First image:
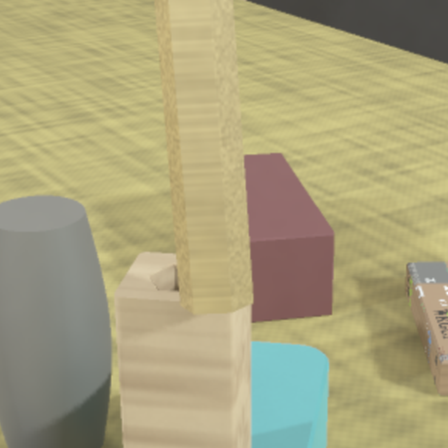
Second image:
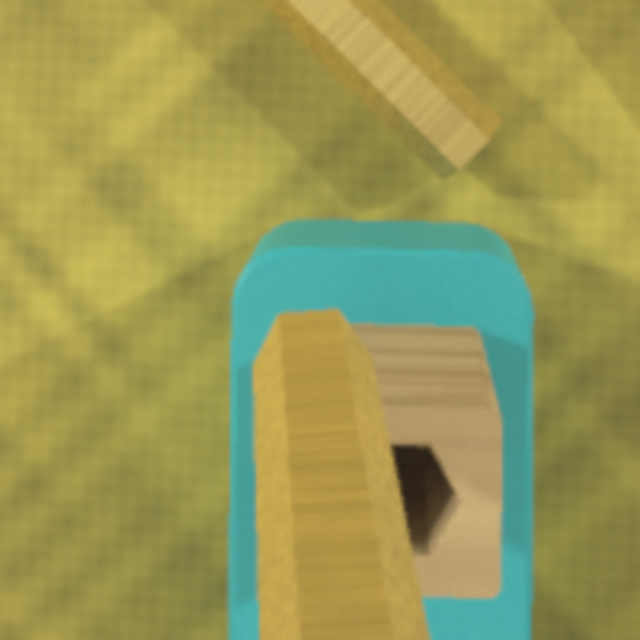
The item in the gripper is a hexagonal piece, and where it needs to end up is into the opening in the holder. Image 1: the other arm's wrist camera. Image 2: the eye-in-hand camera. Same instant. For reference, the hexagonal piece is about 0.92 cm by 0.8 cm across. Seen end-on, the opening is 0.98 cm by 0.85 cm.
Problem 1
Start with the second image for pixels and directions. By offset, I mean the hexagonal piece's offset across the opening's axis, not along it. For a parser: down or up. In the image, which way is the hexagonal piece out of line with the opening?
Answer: up
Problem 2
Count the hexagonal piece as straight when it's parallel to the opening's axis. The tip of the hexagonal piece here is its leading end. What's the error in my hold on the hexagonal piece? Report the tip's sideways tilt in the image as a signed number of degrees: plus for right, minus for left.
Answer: -5°
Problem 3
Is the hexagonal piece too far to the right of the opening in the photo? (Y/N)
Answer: N
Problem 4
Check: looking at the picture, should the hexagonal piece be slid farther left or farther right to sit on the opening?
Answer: Farther right
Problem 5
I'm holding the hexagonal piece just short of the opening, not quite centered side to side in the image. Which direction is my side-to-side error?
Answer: Leftward.
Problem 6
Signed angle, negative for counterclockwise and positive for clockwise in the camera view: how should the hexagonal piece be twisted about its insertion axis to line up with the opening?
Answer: 5°
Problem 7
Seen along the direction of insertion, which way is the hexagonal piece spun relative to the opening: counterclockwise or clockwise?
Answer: It's spun counterclockwise.
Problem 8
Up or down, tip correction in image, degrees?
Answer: Down 10°
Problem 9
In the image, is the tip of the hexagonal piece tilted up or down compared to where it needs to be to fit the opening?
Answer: up
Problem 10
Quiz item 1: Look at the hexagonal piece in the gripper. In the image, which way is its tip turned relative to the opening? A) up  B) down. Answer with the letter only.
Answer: A
